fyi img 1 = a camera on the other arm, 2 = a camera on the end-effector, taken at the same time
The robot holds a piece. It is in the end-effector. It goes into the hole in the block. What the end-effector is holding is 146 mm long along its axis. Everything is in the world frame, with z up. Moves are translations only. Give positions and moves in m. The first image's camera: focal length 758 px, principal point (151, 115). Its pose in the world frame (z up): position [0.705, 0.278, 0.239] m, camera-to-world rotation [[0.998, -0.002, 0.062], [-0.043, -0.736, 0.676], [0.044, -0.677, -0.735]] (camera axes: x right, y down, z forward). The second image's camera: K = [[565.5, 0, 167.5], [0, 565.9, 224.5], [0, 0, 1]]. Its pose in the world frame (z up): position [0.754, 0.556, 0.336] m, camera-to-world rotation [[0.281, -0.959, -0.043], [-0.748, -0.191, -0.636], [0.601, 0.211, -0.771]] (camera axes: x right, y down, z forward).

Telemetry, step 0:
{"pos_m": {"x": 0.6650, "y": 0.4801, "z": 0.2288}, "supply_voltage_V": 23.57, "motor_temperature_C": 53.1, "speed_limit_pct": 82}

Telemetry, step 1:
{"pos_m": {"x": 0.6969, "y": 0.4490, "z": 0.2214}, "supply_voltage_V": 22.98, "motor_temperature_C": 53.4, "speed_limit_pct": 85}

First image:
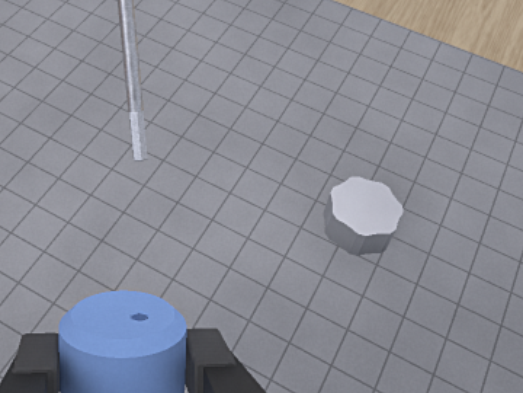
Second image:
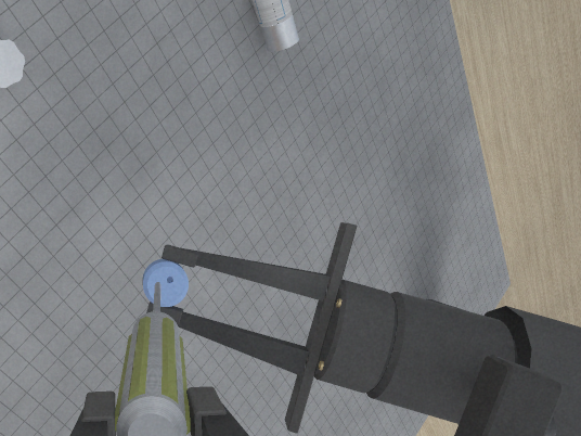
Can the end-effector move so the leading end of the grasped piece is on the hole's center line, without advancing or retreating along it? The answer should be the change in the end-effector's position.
{"x": -0.0003, "y": -0.0068, "z": 0.0048}
